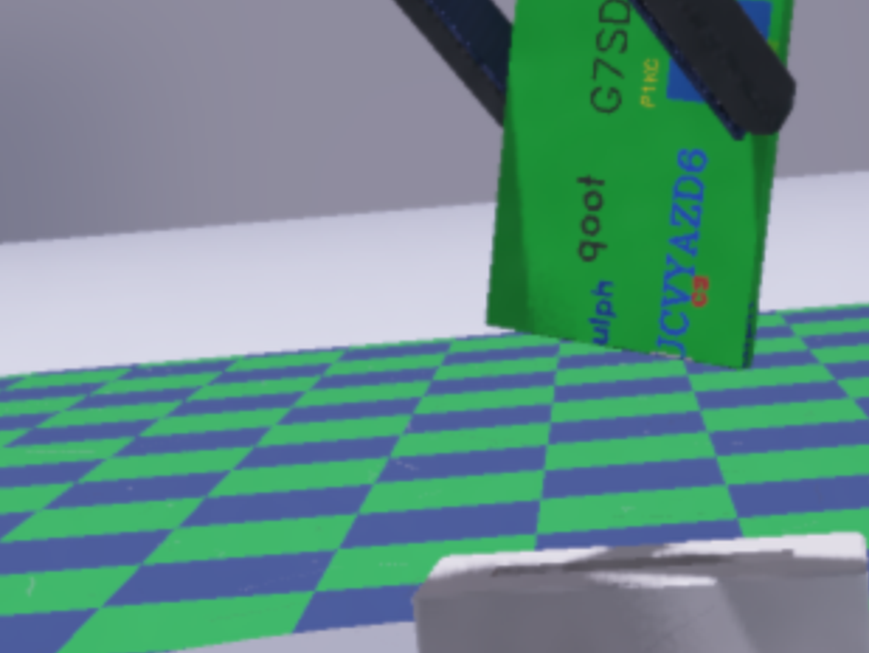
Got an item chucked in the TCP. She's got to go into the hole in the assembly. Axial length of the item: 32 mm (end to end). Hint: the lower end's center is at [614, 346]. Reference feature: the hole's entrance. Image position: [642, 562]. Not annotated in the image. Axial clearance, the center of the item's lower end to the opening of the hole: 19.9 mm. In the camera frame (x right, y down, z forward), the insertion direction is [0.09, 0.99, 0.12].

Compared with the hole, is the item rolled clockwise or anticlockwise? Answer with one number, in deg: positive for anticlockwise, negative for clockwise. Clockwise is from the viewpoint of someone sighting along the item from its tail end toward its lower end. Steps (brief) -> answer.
Across its lower end, its midline runs from [490, 325] to [746, 369]
Matched to the hole, that would run from [472, 330] to [759, 363]
So it's rolled about 22° clockwise
=> -22

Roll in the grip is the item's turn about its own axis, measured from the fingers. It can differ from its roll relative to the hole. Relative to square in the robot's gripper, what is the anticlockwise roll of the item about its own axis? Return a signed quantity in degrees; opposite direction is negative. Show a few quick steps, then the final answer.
Across its lower end, its midline runs from [490, 325] to [746, 369]
Square in the fingers, that would run from [518, 323] to [719, 372]
So it's rolled about 18° anticlockwise
=> 18

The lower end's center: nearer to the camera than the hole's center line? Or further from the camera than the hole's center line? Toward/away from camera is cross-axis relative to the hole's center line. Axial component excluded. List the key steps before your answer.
Lower end at [614, 346], hole at [642, 562]
Gap along the axis ≈ 19.9 mm
Pushed straight in, it lands at [633, 581]
Its miss has a component of 18.4 px nearer to the camera
Scale that way ≈ 2.37 px/mm
Offset = 18.4 / 2.37 = 7.8 mm
=> nearer

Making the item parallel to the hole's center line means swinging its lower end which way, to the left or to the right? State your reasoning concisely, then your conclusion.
Lower end at [614, 346]
20 mm back along its center line: [640, 105]
If it were straight, that would be at [594, 104]
The difference has a component of 45.3 px to the right
At about 12.26 px/mm, that's 45.3 / 12.26 = 3.7 mm
Its tail end leans asin(3.7 / 20) = 11° that way, so its lower end points to the left
=> right
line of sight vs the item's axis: 82 degrees
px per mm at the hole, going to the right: 11.5
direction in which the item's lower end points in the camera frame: [-0.09, 0.98, 0.16]
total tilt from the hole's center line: 11 degrees
